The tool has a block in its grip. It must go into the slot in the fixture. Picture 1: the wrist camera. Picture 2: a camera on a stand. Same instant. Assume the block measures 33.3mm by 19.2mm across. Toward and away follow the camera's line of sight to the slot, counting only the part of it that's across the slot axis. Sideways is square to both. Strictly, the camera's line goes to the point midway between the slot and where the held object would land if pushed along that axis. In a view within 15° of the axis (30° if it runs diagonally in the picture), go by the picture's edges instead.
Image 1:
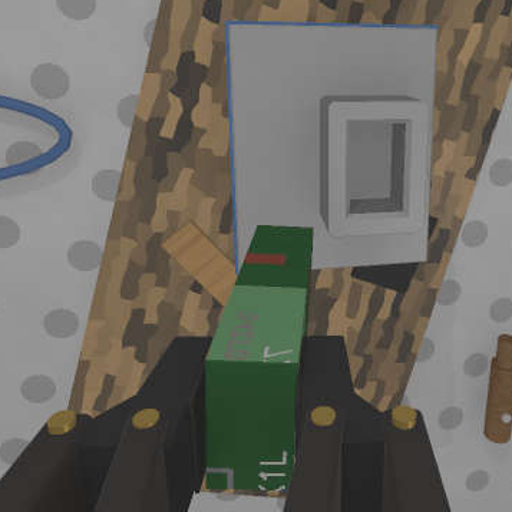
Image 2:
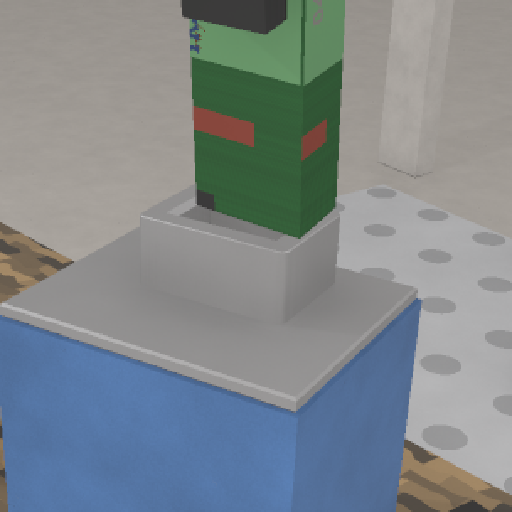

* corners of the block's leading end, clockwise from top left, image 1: (257, 224), (313, 227), (309, 313), (255, 310)
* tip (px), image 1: (284, 269)

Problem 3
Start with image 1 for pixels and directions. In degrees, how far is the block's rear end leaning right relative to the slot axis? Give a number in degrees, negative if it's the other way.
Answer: -9.5

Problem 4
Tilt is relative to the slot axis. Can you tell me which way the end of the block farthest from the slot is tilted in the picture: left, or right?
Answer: Left

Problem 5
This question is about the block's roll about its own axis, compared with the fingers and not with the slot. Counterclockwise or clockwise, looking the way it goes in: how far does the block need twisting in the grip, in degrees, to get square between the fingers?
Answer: counterclockwise, 3.1 degrees

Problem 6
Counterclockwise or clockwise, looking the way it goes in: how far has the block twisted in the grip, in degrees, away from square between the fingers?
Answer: clockwise, 3.1 degrees
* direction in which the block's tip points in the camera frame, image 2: [0.02, 0.79, 0.62]
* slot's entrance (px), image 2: (240, 213)
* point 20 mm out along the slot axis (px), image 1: (391, 183)

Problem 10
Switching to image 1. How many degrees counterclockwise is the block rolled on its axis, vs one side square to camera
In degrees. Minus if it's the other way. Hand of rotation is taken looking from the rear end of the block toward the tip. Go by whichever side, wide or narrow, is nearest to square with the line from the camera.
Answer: +8.9

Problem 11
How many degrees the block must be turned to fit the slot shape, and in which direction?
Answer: 3.1° counterclockwise

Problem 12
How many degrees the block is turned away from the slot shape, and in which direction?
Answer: 3.1° clockwise
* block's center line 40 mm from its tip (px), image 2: (266, 70)

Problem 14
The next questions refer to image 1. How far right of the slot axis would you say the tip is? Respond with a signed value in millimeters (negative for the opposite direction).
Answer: -48.0

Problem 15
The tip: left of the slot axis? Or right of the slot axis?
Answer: left
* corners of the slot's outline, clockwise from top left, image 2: (174, 212), (210, 191), (306, 214), (273, 237)
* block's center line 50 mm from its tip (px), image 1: (265, 355)
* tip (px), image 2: (265, 206)
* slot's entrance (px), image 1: (378, 170)
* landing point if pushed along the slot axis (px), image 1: (280, 247)
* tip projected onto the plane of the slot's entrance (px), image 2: (262, 277)
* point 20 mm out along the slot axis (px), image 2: (243, 153)

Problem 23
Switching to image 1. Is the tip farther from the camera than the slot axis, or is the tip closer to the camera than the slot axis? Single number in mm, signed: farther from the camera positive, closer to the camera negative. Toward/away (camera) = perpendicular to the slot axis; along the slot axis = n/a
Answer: +10.0

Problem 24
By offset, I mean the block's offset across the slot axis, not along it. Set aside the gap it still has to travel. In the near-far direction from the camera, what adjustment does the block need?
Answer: Move it nearer the camera.
